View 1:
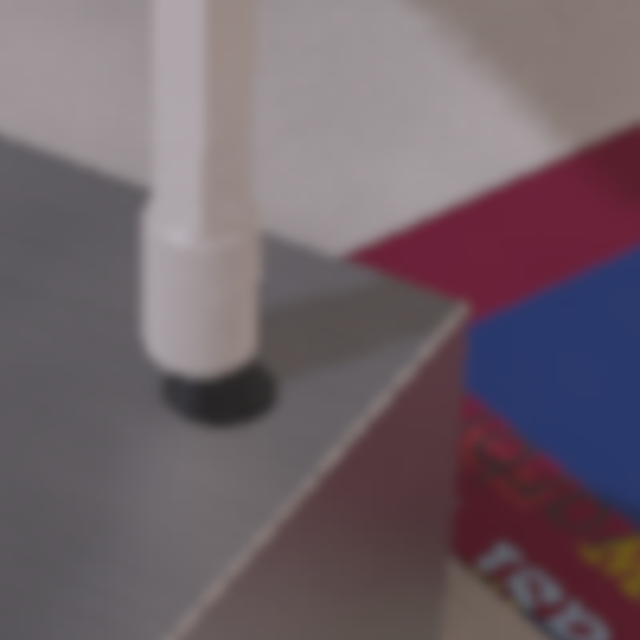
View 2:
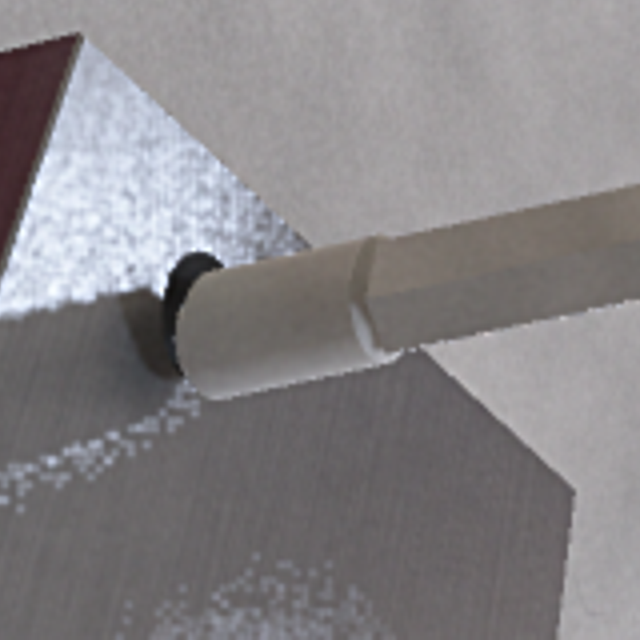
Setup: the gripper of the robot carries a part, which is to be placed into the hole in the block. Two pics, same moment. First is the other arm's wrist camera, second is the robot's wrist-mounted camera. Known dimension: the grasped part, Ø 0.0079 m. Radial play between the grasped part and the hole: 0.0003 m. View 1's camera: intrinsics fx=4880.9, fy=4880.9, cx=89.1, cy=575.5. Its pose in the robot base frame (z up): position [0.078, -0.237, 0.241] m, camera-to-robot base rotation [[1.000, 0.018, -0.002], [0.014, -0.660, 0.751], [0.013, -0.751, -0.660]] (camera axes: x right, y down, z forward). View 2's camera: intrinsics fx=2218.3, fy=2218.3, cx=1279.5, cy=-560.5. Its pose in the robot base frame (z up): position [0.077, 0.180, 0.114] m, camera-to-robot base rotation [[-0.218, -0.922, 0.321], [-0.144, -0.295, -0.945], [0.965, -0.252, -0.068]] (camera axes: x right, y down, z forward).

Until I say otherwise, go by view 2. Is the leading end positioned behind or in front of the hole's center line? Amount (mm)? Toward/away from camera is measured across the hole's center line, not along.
2.6 mm in front
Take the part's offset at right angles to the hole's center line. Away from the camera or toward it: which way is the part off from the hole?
toward
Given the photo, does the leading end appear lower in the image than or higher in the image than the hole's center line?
lower
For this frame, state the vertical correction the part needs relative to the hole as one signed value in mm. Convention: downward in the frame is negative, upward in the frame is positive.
+1.3 mm
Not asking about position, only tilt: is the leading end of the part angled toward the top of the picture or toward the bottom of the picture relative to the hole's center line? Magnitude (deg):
1° up
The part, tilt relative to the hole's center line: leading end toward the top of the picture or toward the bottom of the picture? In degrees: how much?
1° up
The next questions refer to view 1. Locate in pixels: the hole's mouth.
(220, 390)
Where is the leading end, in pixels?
(200, 350)
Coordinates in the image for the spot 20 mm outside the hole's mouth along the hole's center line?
(229, 165)
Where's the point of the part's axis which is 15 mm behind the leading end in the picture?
(202, 183)
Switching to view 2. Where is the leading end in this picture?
(202, 337)
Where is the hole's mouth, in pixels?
(201, 317)
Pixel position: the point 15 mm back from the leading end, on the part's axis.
(420, 290)
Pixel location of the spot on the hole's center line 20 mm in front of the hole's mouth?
(485, 248)
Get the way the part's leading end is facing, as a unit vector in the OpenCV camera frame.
[-0.97, 0.23, 0.07]
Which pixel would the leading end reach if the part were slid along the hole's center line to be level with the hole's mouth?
(179, 343)
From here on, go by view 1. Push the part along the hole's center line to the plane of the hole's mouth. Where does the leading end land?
(200, 368)
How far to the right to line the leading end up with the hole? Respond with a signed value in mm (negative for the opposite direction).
+1.5
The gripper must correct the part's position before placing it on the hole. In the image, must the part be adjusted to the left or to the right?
To the right
